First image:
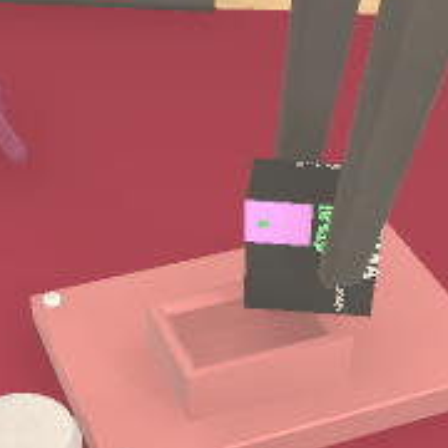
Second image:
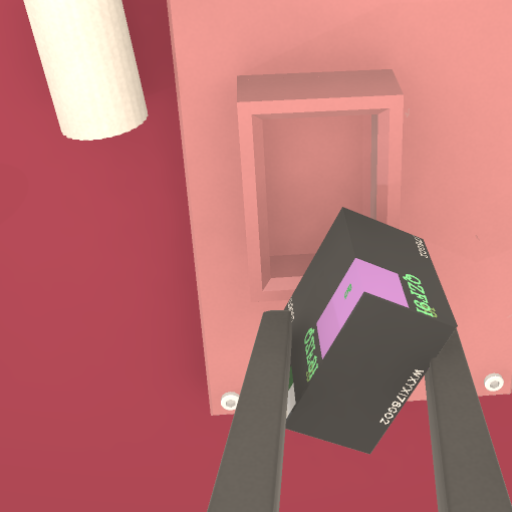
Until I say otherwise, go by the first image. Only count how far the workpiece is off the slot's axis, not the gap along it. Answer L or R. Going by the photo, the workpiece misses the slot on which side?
R
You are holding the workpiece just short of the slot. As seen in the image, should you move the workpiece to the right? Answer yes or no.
No
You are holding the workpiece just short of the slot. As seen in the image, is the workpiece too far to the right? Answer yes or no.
Yes
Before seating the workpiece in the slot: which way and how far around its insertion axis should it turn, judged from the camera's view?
counterclockwise 28°
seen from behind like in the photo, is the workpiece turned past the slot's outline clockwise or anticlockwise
clockwise
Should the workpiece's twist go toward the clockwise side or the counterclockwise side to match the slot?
counterclockwise
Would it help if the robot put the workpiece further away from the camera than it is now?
No
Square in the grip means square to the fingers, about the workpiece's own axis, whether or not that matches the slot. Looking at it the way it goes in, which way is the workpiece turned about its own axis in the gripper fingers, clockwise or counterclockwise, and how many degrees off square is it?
27° clockwise
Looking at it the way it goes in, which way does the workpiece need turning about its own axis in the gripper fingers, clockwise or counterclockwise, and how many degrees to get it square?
27° counterclockwise
